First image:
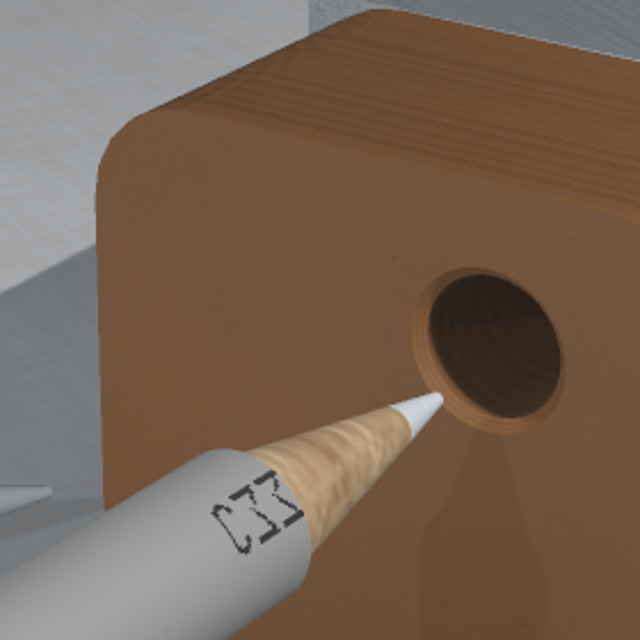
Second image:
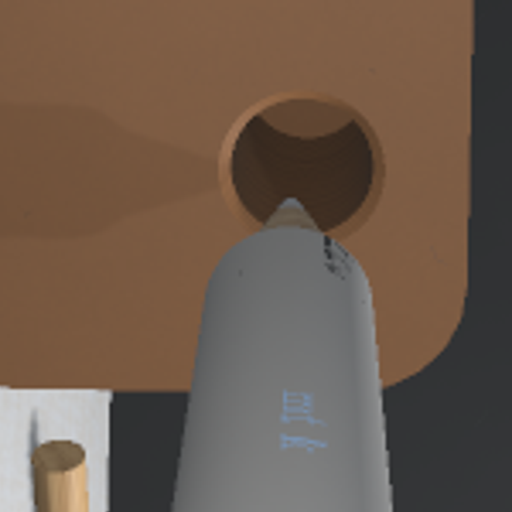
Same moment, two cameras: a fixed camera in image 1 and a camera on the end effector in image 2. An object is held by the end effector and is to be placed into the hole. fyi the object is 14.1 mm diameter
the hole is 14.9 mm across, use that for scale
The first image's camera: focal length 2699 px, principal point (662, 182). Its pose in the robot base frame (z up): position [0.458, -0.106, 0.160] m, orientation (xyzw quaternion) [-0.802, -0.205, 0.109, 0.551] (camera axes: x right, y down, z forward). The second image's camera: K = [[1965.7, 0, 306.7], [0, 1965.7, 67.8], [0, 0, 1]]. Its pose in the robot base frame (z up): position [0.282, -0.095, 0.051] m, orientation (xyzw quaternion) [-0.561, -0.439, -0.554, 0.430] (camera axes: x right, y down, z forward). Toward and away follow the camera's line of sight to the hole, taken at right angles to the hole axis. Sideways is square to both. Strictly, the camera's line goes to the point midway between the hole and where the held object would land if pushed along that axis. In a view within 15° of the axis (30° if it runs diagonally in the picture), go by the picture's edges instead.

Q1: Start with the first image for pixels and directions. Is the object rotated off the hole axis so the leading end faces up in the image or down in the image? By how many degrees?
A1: down, 2 degrees
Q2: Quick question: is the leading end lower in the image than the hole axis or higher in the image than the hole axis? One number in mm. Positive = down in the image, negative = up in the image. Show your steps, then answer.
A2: Leading end at (437, 399), hole at (487, 351)
Gap along the axis ≈ 9.9 mm
Pushed straight in, it lands at (490, 360)
Its miss has a component of 9.1 px down in the image
Scale that way ≈ 10.37 px/mm
Offset = 9.1 / 10.37 = 0.9 mm
Final answer: 0.9
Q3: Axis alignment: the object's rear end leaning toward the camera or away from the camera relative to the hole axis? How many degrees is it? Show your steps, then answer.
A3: If it were straight, the object would be seen about 40° from end-on
It's seen about 40° from end-on
Its rear end leans 40 - 40 = 0°
Final answer: 0 degrees
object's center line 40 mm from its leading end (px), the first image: (169, 574)
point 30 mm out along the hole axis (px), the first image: (313, 476)
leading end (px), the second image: (291, 204)
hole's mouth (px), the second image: (301, 171)
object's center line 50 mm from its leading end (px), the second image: (285, 398)
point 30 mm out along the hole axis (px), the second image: (295, 270)
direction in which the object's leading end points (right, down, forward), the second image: [0.00, -0.22, 0.98]
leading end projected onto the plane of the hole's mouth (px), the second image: (293, 174)
